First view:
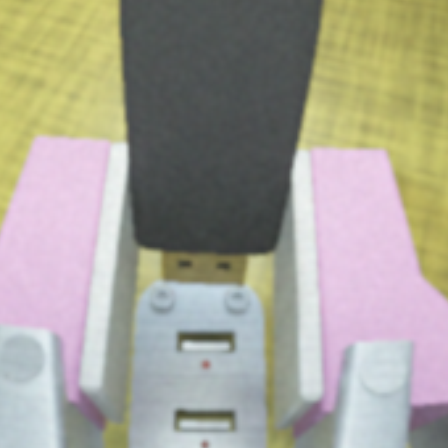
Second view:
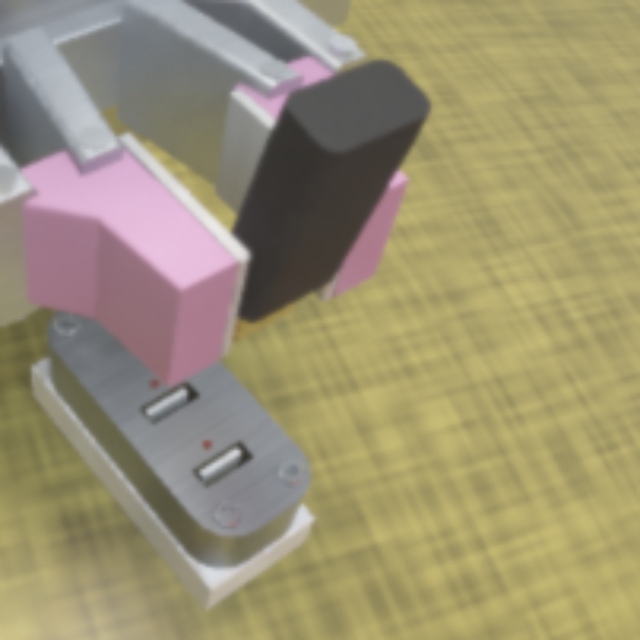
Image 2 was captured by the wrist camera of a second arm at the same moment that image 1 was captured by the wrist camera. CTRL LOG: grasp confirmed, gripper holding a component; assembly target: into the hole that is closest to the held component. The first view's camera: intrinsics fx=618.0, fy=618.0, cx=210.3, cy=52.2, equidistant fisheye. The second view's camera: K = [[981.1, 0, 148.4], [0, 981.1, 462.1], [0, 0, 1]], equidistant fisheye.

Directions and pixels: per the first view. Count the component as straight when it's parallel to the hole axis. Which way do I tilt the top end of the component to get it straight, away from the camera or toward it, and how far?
Toward the camera, 10 degrees

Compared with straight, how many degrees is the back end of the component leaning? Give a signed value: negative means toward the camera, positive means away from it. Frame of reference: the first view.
+10°

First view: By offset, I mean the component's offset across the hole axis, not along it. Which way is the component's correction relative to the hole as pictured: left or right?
Right

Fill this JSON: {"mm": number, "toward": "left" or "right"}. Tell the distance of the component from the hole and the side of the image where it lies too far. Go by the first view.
{"mm": 0.9, "toward": "left"}

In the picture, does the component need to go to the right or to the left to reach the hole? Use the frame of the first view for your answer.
It needs to go to the right.

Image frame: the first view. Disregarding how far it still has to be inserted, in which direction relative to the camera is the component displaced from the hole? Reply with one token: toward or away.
toward
